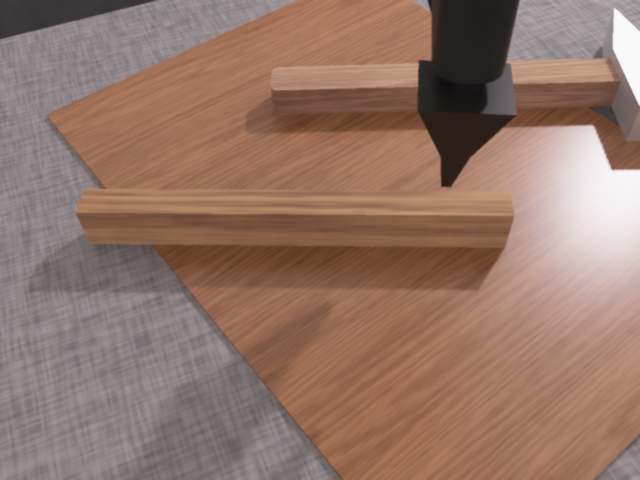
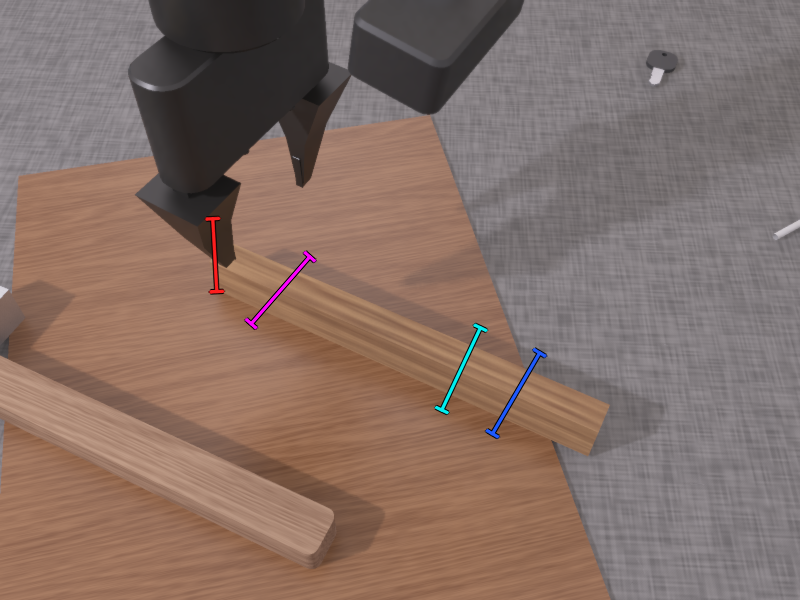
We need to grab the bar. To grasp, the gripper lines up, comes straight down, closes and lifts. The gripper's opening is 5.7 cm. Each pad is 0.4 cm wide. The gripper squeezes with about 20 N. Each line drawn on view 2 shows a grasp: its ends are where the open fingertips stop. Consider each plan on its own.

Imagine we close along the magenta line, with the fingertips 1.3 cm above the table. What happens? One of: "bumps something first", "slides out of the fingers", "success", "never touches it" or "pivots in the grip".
success

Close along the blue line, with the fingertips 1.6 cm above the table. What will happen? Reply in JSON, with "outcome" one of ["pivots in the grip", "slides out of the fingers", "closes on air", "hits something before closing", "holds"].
{"outcome": "holds"}

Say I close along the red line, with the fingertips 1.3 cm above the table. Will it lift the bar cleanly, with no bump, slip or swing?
No.
